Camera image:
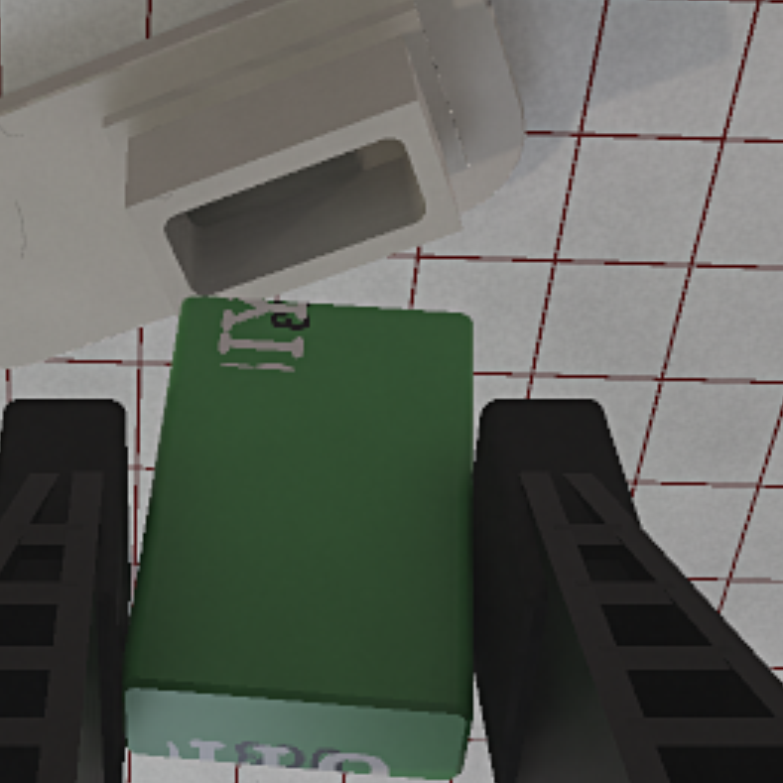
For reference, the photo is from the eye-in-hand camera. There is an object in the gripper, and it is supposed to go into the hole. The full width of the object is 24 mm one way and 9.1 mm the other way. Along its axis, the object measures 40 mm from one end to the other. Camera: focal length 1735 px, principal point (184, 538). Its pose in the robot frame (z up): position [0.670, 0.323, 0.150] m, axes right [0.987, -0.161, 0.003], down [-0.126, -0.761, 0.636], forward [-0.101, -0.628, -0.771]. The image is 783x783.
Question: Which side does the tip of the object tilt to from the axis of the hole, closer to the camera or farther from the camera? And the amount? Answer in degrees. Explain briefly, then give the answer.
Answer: Tip at (324, 340)
30 mm back along its center line: (301, 622)
If it were straight, that would be at (351, 574)
The difference has a component of 47.5 px farther from the camera
At about 10.45 px/mm, that's 47.5 / 10.45 = 4.5 mm
Its tail end leans asin(4.5 / 30) = 9° that way, so its tip points closer to the camera
Final answer: Closer, 9°
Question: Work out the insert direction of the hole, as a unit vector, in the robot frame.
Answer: [0.00, 0.00, -1.00]
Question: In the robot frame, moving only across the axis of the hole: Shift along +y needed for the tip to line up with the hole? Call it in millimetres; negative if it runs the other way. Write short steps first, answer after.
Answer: Move right ≈ -1.4 mm, along [1.00, -0.02, 0.00]
Move farther from the camera ≈ 4.0 mm, along [-0.02, -1.00, 0.00]
y: -1.4 × -0.02 + 4.0 × -1.0 = -4.0 mm
Final answer: -4.0
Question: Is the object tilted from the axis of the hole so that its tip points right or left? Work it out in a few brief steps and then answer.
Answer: Tip at (324, 340)
30 mm back along its center line: (301, 622)
If it were straight, that would be at (351, 574)
The difference has a component of 55.9 px left
At about 14.03 px/mm, that's 55.9 / 14.03 = 4.0 mm
Its tail end leans asin(4.0 / 30) = 8° that way, so its tip points right
Final answer: Right
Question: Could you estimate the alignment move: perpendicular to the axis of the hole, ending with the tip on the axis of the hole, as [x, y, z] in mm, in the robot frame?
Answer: [-1.5, -4.0, 0.0]
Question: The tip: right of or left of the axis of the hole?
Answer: Right
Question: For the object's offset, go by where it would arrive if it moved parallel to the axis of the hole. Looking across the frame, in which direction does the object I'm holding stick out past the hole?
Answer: To the right.
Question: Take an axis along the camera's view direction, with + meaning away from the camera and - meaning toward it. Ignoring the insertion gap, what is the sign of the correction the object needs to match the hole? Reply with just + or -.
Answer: +
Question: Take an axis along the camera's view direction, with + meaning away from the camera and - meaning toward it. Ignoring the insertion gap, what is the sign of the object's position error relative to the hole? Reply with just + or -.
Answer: -
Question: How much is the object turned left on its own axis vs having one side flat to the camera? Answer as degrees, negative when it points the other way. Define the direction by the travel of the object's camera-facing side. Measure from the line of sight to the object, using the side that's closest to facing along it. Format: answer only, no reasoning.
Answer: 0
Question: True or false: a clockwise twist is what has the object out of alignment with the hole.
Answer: True
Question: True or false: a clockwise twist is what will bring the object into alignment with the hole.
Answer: False
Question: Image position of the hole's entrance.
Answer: (294, 219)
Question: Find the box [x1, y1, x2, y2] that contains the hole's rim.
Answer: [158, 132, 430, 300]
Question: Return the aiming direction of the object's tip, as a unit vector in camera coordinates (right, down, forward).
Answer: [0.11, -0.75, 0.65]
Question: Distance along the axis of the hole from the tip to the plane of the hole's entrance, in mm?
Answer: 28.1 mm
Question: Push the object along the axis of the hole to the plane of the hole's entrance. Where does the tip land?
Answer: (305, 180)
